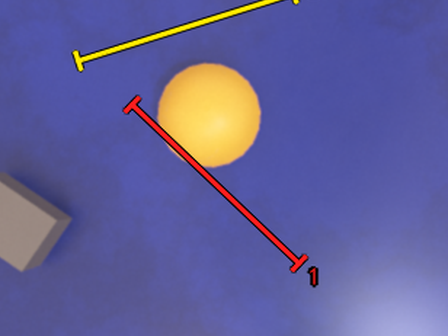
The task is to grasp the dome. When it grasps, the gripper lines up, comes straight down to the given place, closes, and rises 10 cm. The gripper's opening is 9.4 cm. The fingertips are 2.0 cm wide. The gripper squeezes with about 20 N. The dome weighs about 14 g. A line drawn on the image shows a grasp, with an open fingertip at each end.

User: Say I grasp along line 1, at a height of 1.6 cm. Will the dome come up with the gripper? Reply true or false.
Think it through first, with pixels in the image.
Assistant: Open fingertips: (132, 104) and (298, 263)
Way in: clear.
The fingers overlap it by 0.5 cm from their tips.
They meet a corner or a slope.
That's too steep for friction to hold.
Answer: false
